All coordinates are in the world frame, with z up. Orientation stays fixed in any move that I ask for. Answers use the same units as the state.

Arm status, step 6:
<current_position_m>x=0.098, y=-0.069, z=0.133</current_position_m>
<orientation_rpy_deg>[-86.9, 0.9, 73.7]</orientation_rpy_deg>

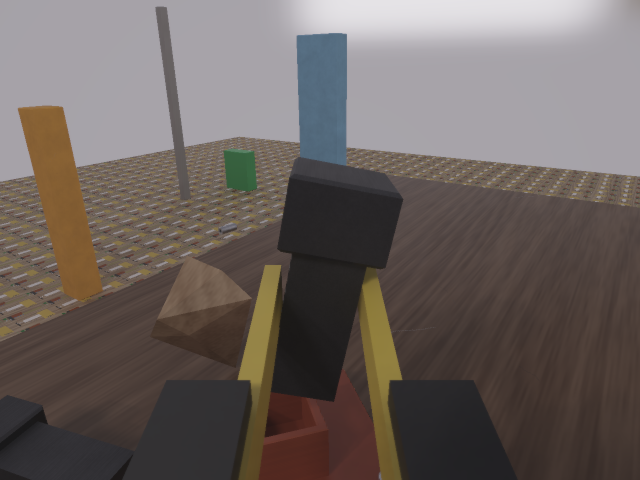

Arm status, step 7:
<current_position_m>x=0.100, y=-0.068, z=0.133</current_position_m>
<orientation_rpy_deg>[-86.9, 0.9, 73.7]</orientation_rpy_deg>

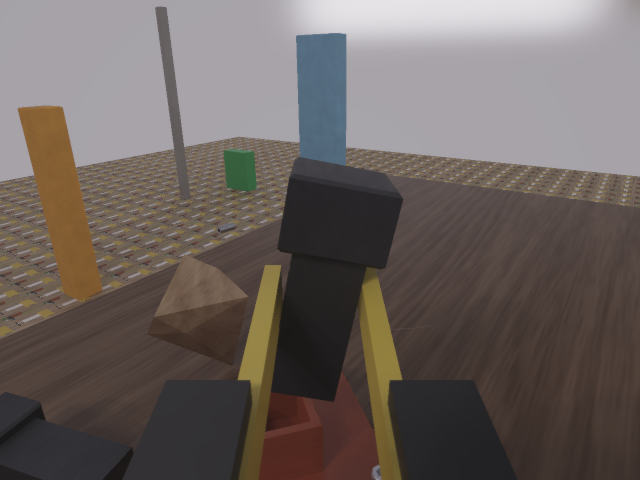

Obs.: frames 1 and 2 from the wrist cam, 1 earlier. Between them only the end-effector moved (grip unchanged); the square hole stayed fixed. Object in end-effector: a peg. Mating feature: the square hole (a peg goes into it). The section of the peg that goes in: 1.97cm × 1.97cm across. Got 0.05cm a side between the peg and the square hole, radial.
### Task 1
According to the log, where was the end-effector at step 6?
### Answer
x=0.098, y=-0.069, z=0.133
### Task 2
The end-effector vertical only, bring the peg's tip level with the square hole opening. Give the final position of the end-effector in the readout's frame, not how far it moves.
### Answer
x=0.100, y=-0.068, z=0.115
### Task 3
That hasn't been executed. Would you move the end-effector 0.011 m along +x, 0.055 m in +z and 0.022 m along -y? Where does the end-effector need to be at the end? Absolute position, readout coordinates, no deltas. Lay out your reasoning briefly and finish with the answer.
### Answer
Now at x=0.100, y=-0.068, z=0.133
Move by x=0.011, y=-0.022, z=0.055
x: 0.100 + 0.011 = 0.111
y: -0.068 - 0.022 = -0.090
z: 0.133 + 0.055 = 0.188
=> x=0.111, y=-0.090, z=0.188
